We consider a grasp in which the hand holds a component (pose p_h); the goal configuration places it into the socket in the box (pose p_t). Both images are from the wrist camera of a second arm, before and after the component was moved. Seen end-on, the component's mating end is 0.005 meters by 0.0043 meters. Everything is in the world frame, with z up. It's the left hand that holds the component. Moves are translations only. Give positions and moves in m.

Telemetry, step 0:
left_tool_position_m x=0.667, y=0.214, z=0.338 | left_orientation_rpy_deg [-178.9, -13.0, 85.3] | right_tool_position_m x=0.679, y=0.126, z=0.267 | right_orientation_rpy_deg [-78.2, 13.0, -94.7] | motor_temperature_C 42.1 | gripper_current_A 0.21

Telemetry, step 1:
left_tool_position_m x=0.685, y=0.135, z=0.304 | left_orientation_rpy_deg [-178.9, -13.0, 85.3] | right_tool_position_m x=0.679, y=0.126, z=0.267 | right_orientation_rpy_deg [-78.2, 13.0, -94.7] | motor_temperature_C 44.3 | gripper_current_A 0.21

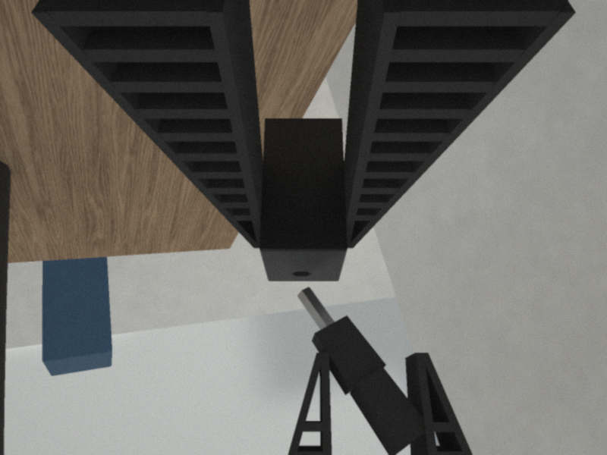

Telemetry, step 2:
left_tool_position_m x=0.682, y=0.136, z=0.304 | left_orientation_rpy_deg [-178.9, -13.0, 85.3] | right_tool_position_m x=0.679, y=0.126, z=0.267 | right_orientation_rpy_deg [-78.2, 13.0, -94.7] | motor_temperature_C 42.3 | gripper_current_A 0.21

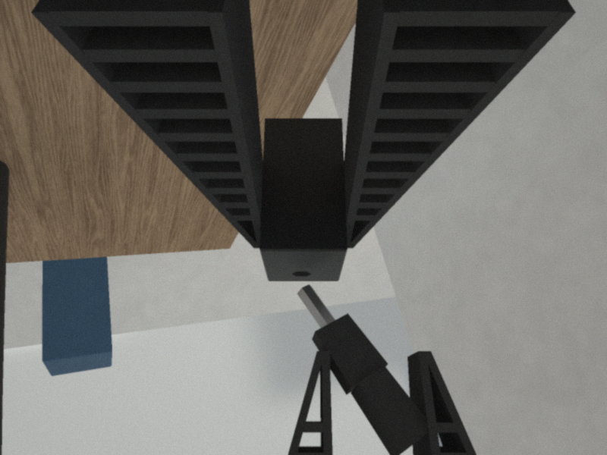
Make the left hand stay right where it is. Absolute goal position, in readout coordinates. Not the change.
x=0.682, y=0.136, z=0.304
